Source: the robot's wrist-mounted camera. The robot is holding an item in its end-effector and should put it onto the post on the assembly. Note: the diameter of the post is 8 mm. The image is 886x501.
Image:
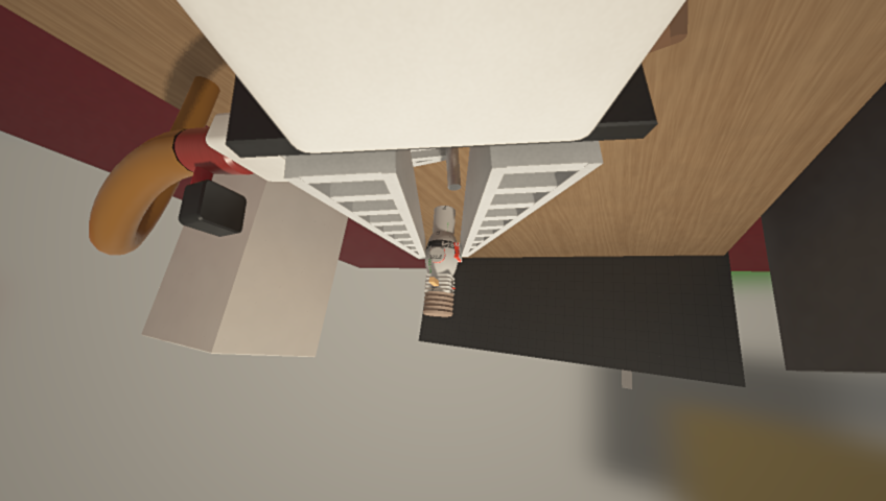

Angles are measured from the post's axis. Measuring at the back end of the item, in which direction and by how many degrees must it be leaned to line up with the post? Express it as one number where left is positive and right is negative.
-7°
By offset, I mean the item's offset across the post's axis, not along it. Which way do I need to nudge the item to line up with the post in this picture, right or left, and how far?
Right, 7 mm
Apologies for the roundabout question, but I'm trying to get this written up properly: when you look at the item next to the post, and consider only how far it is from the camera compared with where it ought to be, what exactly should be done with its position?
Move it closer to the camera
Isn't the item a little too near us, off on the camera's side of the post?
No
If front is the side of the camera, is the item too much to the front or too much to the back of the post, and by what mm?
Too much to the back, 8 mm.
